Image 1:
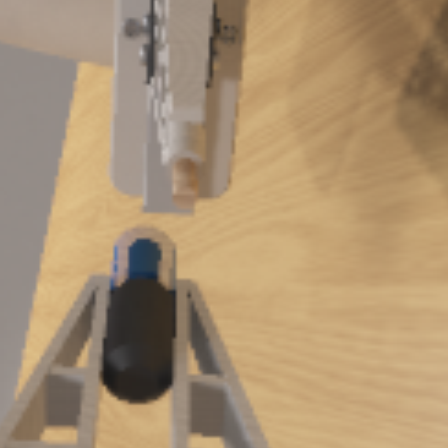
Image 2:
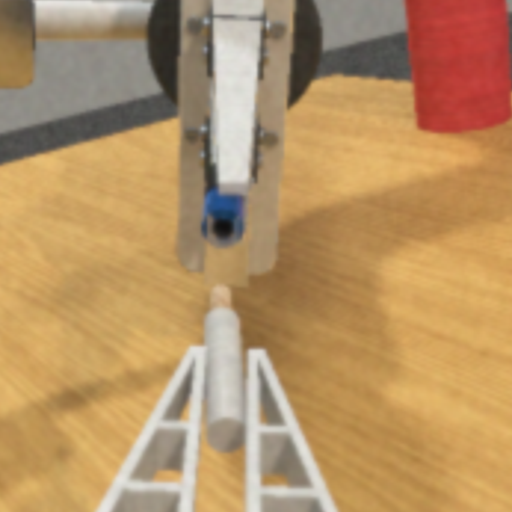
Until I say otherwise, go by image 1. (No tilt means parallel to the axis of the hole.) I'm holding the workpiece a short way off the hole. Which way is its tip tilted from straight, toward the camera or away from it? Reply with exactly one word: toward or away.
toward

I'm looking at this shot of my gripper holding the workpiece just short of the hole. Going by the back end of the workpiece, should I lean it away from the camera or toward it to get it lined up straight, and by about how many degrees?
Toward the camera, 2°

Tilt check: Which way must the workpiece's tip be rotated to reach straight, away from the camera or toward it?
The tip must be rotated 2° away from the camera.

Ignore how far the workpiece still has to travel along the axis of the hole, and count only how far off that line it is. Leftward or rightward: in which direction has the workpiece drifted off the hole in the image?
Rightward

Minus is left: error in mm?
5.7 mm

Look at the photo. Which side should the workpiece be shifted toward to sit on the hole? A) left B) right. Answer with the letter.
A
